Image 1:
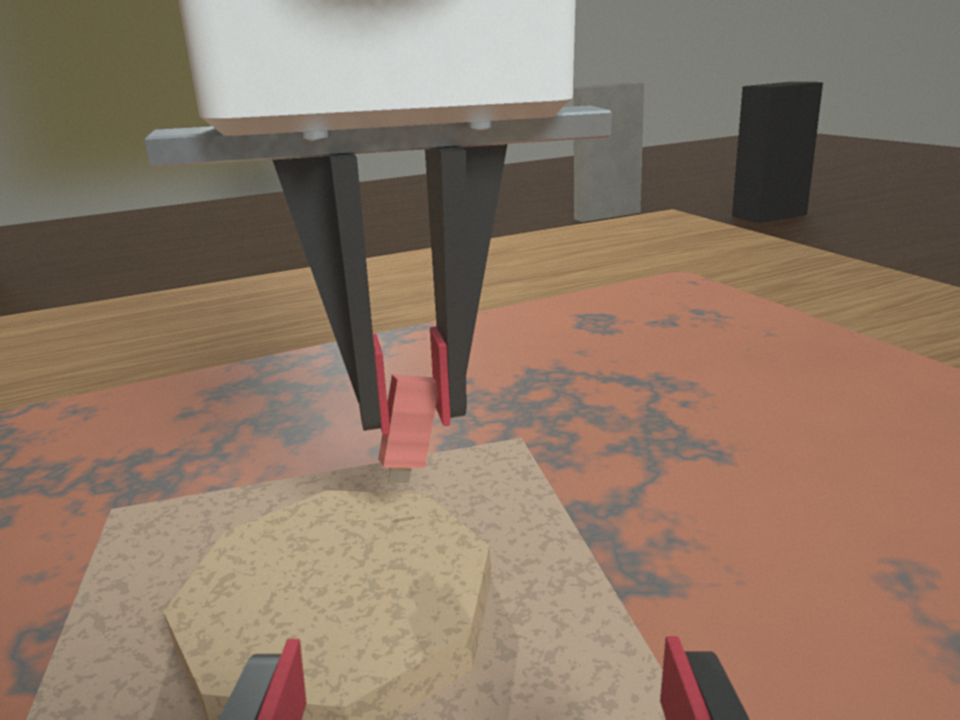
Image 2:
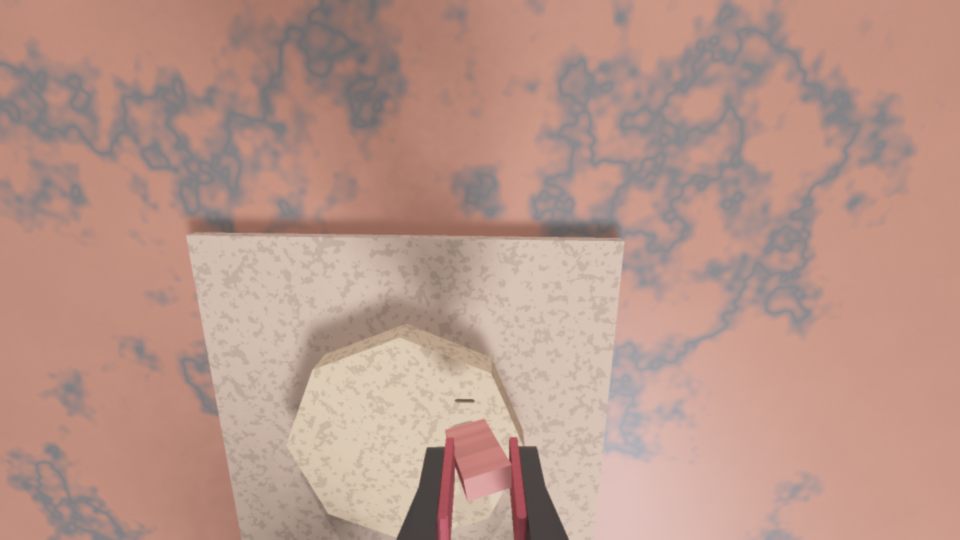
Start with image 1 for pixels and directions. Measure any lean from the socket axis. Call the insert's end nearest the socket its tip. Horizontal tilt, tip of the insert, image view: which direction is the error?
Left
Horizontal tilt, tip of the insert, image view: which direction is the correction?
Right
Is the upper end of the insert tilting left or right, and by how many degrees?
Right, 15 degrees
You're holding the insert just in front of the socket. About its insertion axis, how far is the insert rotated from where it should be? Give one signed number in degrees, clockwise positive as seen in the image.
-9°
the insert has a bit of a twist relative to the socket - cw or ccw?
ccw
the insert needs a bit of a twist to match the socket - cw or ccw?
cw
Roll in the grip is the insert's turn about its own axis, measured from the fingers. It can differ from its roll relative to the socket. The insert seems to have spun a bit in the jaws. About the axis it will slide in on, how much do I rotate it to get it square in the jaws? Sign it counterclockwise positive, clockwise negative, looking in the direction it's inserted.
-9°
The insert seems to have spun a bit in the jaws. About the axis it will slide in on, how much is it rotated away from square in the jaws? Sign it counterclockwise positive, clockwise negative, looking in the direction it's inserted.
9°
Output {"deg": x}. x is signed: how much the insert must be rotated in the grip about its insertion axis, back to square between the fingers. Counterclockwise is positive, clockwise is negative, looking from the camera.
{"deg": -9}
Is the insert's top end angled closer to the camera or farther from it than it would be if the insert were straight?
It's angled farther from the camera.
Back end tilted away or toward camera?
away
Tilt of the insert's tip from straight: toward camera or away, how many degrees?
Toward, 10°
